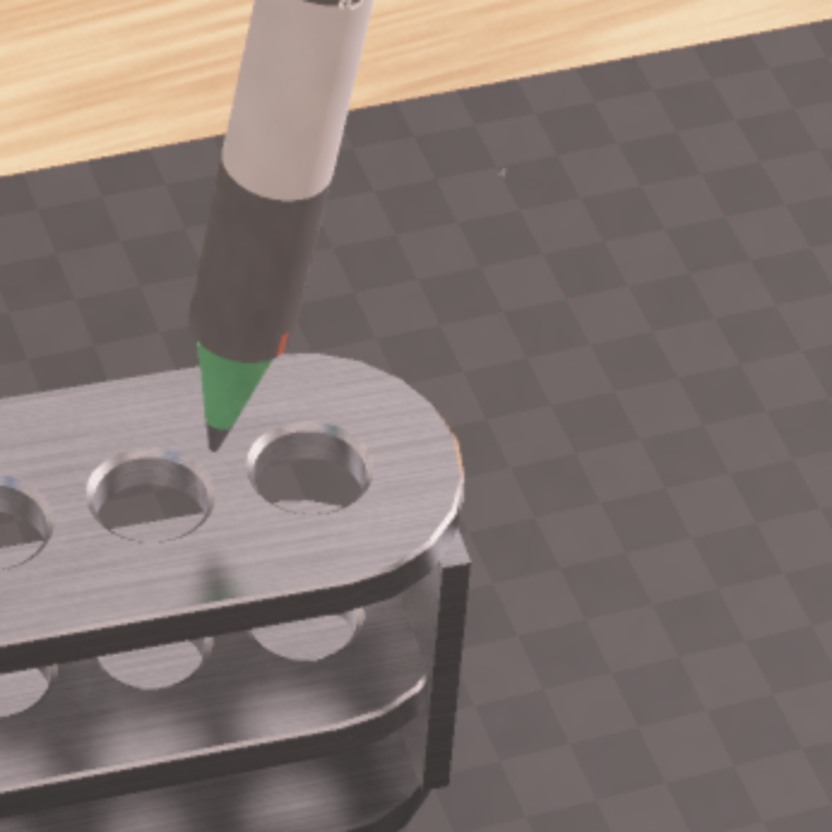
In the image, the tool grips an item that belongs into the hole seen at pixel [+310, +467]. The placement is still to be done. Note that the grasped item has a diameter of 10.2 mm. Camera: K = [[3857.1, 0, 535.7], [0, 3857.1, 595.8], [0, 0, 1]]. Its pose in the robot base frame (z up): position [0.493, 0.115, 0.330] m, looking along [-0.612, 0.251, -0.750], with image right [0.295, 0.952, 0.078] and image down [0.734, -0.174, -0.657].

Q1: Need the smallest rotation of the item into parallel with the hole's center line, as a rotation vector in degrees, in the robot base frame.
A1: [8, 0, 0]
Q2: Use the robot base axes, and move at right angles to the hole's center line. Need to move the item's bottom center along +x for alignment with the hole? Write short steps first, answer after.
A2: Move right ≈ 9.6 mm, along [0.28, 0.96, 0.00]
Move to the far side ≈ 5.6 mm, along [-0.96, 0.28, 0.00]
x: 9.6 × 0.28 + 5.6 × -0.96 = -2.7 mm
Final answer: no
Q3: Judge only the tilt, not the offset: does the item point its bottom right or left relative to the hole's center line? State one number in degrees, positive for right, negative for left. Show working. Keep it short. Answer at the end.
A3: Bottom at x=213, y=448
50 mm back along its center line: x=302, y=53
If it were straight, that would be at x=222, y=58
The difference has a component of 79.2 px right
At about 11.37 px/mm, that's 79.2 / 11.37 = 7.0 mm
Its rear end leans asin(7.0 / 50) = 8° that way, so its bottom points left
Final answer: -8
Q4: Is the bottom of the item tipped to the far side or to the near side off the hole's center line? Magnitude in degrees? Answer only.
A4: 2° to the near side
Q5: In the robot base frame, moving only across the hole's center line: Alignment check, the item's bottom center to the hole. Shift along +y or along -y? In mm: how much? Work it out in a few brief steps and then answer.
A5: Move right ≈ 9.6 mm, along [0.28, 0.96, 0.00]
Move to the far side ≈ 5.6 mm, along [-0.96, 0.28, 0.00]
y: 9.6 × 0.96 + 5.6 × 0.28 = 10.8 mm
Final answer: 10.8 mm +y
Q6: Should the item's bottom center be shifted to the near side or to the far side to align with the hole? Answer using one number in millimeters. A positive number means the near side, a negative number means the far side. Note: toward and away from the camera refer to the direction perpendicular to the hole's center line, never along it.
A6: -5.6
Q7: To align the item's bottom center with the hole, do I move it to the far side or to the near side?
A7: far side
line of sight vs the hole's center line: 43°
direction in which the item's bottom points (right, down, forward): [-0.22, 0.67, 0.71]
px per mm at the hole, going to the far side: 7.3
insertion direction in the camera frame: [-0.08, 0.66, 0.75]
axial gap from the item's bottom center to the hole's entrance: 8.3 mm
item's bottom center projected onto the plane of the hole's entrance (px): x=212, y=505
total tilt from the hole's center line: 8°
